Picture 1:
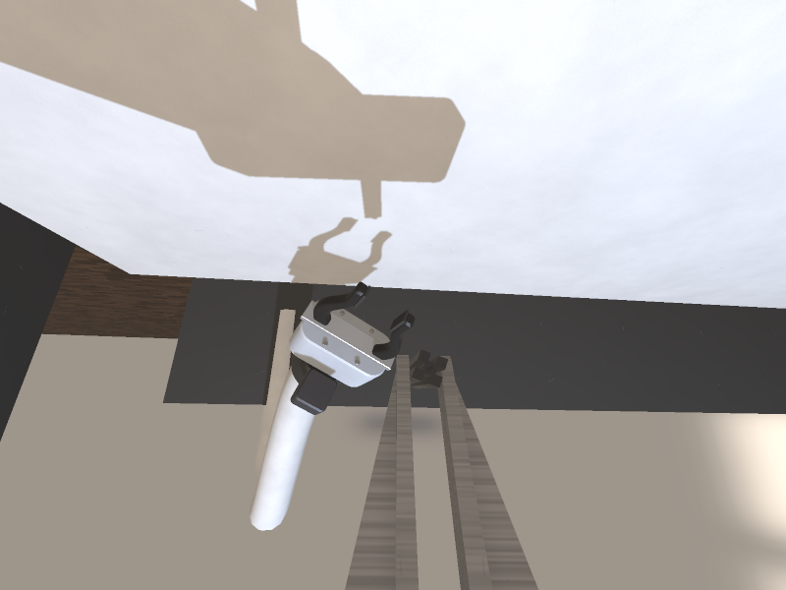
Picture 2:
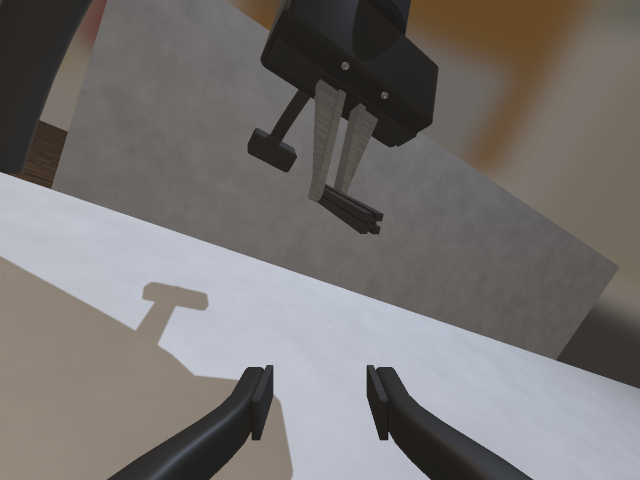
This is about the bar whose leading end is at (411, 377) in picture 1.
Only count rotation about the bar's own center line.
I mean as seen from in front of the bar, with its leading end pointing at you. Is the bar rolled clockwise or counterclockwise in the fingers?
counterclockwise

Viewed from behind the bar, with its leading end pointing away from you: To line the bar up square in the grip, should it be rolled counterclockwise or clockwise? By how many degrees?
18.6° counterclockwise

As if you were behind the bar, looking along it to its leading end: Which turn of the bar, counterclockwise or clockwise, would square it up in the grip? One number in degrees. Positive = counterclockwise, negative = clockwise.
18.6
